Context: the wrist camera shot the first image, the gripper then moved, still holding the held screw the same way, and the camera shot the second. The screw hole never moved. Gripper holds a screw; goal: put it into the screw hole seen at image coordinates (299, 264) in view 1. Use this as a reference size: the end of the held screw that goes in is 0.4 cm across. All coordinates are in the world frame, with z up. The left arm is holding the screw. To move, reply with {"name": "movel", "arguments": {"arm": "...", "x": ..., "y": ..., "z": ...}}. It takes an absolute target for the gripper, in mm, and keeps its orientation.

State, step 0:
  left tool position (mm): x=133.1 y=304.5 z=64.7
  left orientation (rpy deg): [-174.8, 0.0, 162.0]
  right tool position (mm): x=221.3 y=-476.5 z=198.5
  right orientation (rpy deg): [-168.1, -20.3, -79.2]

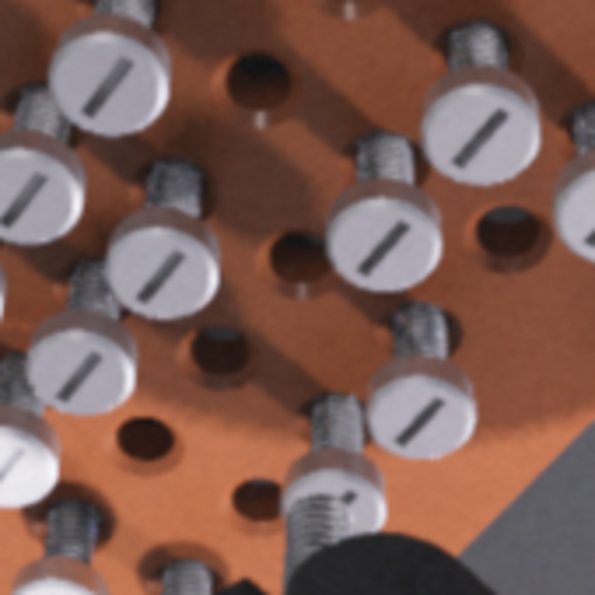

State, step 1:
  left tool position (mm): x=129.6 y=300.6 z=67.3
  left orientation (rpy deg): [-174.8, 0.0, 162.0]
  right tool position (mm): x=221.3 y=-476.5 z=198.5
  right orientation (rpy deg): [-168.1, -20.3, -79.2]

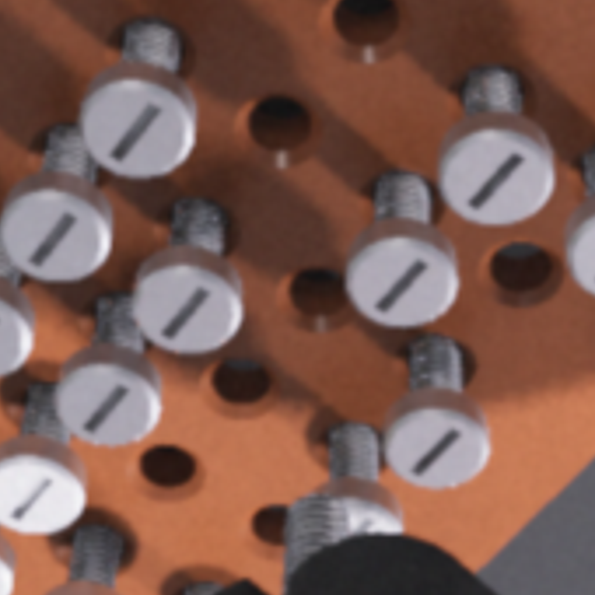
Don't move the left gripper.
{"name": "movel", "arguments": {"arm": "left", "x": 129.6, "y": 300.6, "z": 67.3}}
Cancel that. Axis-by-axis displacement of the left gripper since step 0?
x=-3.5 y=-3.9 z=2.6
